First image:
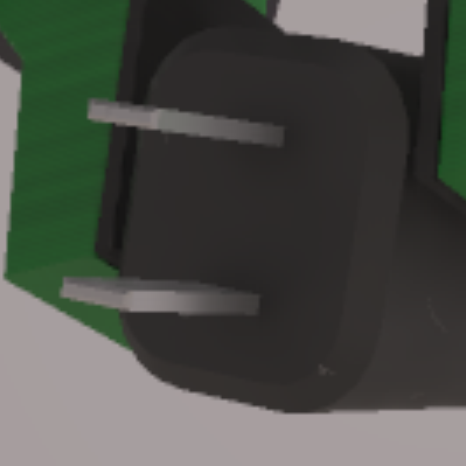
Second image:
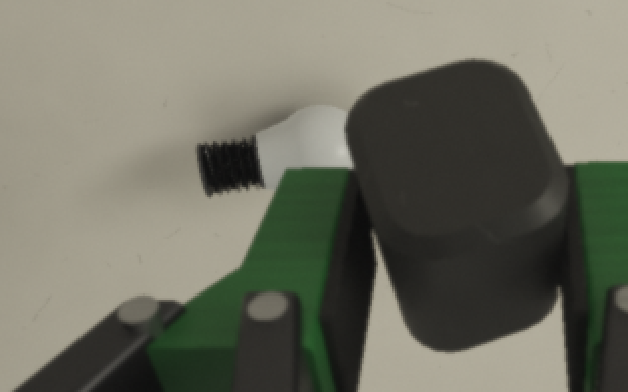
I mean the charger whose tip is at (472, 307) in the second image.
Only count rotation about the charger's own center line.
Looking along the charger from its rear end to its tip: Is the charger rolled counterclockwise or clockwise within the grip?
counterclockwise
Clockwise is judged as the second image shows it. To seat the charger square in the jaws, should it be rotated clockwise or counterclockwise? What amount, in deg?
clockwise, 19 deg
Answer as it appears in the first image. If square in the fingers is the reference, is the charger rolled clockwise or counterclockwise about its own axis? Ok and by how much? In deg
clockwise, 19 deg
